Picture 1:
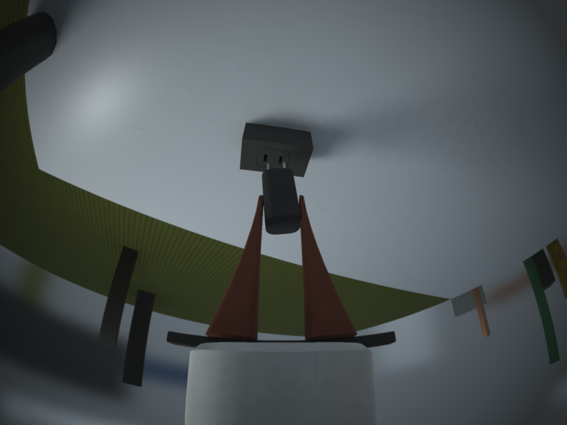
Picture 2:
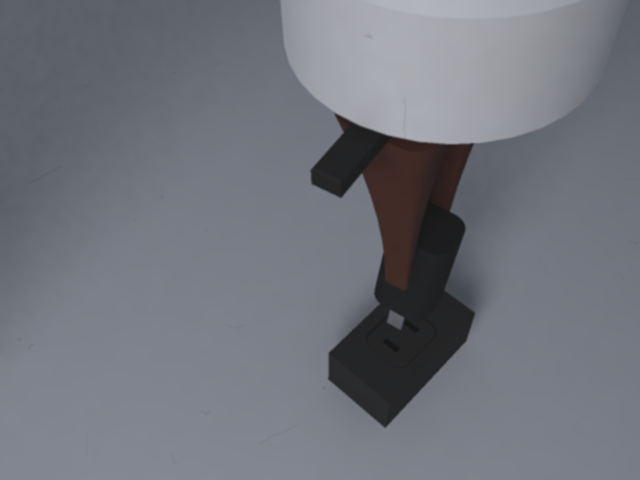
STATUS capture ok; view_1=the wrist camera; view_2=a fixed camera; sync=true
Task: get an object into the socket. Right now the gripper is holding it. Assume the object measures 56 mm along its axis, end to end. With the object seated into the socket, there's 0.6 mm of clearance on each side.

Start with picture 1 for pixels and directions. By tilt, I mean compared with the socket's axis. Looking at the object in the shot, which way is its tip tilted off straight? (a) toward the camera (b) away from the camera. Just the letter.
a
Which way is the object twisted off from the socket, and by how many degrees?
Counterclockwise, 10°
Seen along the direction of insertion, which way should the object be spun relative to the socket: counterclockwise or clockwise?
It should be spun clockwise.
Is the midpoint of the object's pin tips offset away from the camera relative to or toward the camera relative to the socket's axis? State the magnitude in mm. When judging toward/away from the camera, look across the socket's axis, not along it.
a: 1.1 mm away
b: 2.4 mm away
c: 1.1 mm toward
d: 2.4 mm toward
d
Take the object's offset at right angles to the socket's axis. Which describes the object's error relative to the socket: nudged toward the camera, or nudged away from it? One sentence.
It's nudged toward the camera.
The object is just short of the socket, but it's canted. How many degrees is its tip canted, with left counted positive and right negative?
+6°
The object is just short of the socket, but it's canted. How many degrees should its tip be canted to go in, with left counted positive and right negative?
-6°
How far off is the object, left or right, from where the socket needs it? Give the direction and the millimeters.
2.5 mm right
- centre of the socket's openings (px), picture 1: (273, 158)
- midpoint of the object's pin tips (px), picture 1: (275, 165)
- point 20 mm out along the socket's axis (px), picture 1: (272, 175)
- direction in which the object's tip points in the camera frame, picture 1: [-0.10, -0.80, 0.59]
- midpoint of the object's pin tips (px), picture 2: (401, 314)
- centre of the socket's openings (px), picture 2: (401, 335)
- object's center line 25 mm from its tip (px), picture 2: (412, 278)
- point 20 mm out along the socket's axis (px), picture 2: (405, 310)
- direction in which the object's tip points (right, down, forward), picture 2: [-0.08, 0.64, 0.76]
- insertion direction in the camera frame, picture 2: [0.00, 0.60, 0.80]
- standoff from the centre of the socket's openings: 11.1 mm
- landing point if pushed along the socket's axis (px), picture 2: (399, 328)
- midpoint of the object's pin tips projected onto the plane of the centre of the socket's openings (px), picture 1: (276, 156)
